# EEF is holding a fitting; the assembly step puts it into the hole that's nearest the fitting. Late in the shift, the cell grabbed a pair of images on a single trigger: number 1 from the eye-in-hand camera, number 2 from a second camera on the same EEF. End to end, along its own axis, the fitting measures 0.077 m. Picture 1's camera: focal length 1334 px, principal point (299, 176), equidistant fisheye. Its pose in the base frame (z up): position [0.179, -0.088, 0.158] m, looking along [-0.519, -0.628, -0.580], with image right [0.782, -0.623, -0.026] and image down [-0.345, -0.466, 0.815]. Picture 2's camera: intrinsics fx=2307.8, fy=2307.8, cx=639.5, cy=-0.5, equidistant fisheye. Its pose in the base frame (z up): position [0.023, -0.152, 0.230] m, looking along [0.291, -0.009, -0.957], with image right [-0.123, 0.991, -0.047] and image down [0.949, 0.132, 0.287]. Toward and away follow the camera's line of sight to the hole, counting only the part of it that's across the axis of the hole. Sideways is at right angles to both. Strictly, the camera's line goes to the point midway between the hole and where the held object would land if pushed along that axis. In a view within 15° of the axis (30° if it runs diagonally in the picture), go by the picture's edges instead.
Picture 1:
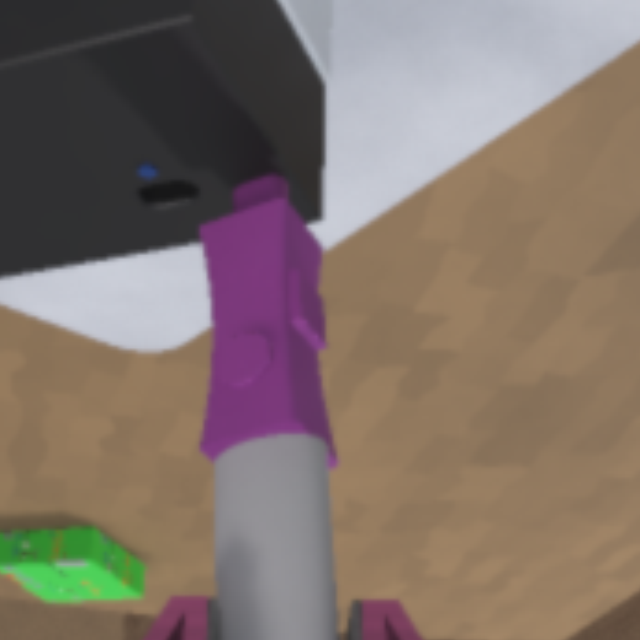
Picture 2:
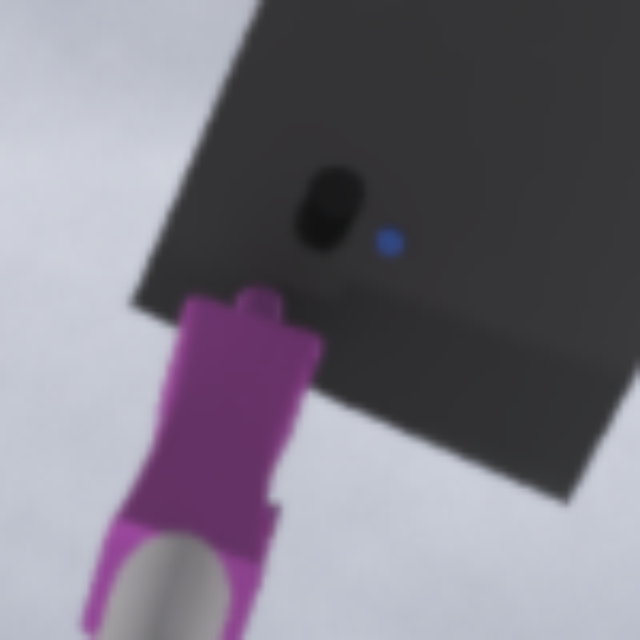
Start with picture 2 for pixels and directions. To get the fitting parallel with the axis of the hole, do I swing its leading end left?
no

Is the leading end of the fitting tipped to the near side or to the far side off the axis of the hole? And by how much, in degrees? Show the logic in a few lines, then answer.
If it were straight, the fitting would be seen about 27° from end-on
It's seen about 34° from end-on
Its tail end leans 34 - 27 = 7° to the far side, so its leading end points to the near side
So: near side, 7°

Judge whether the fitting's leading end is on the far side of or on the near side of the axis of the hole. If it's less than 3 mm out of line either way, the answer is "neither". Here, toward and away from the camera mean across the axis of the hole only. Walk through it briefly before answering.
Picture 2: leading end at (255, 320), hole at (328, 211)
Picture 1: leading end at (260, 189), hole at (167, 194)
Let g be the gap along the axis, d the offset away from picture 2's camera, and s the offset to the right in picture 2
s ≈ -1.5 mm
In picture 2 it looks 9.8 mm out along the axis: 0.41 g + 0.91 d + 0.01 s = 9.8
In picture 1 it looks -1.6 mm out along the axis: 0.83 g - 0.26 d - 0.5 s = -1.6
Solving: g = 0.5 mm, d = 10.6 mm
So: far side

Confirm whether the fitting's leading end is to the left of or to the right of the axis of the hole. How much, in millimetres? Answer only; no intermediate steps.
left, 1.5 mm
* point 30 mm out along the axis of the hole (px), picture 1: (144, 438)
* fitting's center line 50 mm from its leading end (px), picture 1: (276, 610)
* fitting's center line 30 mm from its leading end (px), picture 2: (181, 563)
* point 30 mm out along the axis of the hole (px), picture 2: (246, 390)
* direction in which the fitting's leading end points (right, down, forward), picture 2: [0.02, -0.41, 0.91]
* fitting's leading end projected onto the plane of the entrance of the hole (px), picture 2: (256, 317)
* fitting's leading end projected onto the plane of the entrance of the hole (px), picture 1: (260, 185)
